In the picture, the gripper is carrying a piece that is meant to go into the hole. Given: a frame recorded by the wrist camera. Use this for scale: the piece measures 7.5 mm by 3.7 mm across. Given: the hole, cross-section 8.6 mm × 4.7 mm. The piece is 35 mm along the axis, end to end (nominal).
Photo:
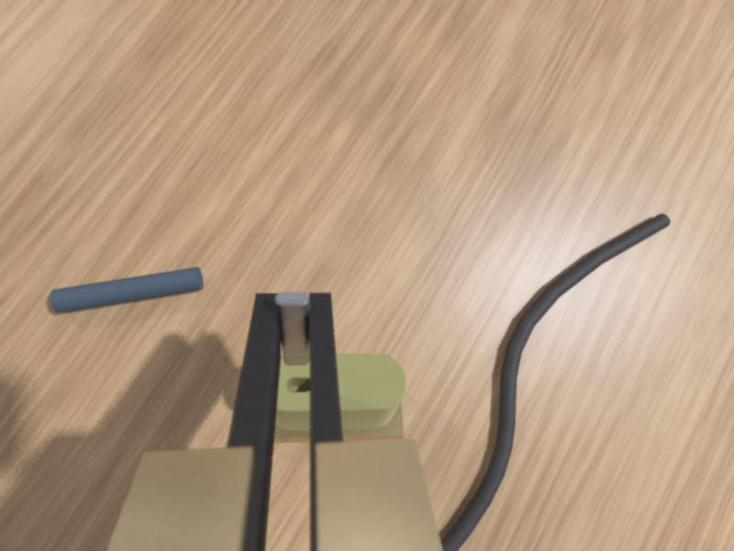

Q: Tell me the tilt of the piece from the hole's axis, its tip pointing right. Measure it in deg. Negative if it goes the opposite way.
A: 0

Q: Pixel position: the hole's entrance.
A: [299, 384]

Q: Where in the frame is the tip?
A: [296, 360]

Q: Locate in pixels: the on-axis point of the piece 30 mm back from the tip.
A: [293, 309]

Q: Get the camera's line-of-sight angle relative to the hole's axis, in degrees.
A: 20°

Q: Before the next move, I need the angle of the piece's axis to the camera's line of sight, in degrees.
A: 23°

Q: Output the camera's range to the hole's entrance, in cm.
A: 14.6 cm

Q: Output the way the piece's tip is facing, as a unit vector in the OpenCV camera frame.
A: [-0.11, 0.55, 0.83]

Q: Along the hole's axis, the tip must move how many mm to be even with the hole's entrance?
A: 17.5 mm

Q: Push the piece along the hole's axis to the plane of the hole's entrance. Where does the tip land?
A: [298, 381]

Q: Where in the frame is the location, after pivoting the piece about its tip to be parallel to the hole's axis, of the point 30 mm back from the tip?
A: [293, 309]

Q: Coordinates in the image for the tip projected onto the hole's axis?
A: [298, 363]

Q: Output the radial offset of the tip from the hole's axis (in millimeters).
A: 1.1 mm
